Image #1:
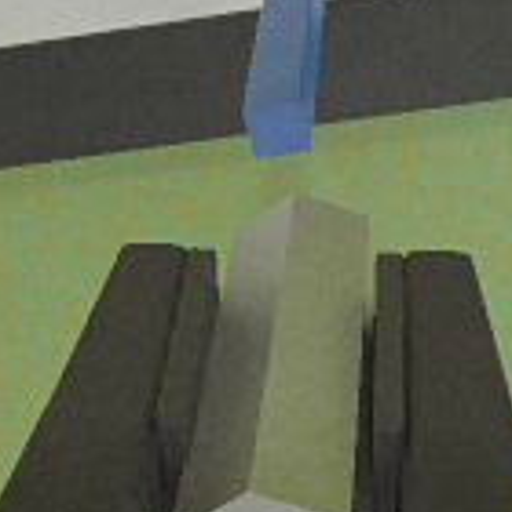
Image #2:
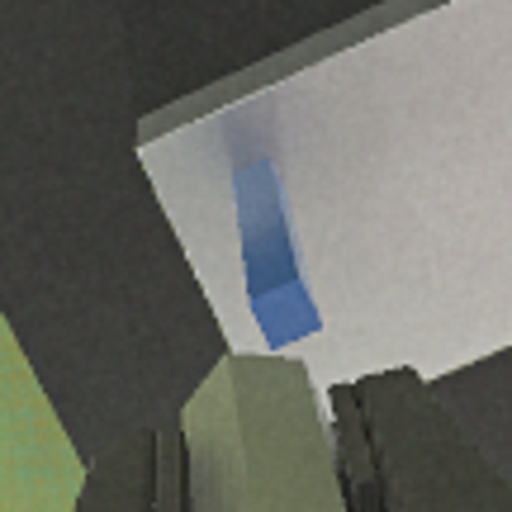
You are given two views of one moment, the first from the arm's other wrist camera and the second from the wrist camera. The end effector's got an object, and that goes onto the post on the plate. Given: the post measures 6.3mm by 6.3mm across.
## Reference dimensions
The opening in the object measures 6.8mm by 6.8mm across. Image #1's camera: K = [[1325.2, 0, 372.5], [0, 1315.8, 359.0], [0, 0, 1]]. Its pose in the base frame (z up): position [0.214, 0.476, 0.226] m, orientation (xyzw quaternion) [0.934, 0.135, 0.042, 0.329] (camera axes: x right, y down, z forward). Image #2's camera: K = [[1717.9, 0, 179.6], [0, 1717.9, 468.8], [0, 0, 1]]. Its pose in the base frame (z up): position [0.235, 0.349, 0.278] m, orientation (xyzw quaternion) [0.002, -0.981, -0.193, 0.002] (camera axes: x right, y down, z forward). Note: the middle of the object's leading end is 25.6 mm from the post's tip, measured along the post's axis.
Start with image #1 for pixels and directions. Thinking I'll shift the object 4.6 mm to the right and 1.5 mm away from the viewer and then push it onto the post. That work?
No. That move goes the wrong way. Move the object 4.6 mm to the left and 1.5 mm away from the viewer. Then push it straight on.
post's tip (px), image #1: (276, 130)
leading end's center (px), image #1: (308, 256)
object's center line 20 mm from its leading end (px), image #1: (291, 387)
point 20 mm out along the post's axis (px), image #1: (263, 230)
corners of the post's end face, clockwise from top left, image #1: (241, 108), (299, 100), (311, 151), (254, 159)
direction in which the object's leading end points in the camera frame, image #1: [0.03, -0.60, 0.80]
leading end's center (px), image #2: (256, 415)
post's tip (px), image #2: (285, 315)
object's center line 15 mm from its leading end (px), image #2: (268, 478)
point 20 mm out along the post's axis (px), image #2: (298, 375)
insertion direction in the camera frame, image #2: [0.00, -0.38, 0.93]
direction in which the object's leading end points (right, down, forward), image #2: [-0.03, -0.40, 0.92]
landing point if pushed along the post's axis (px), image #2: (246, 333)
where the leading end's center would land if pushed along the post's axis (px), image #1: (320, 123)
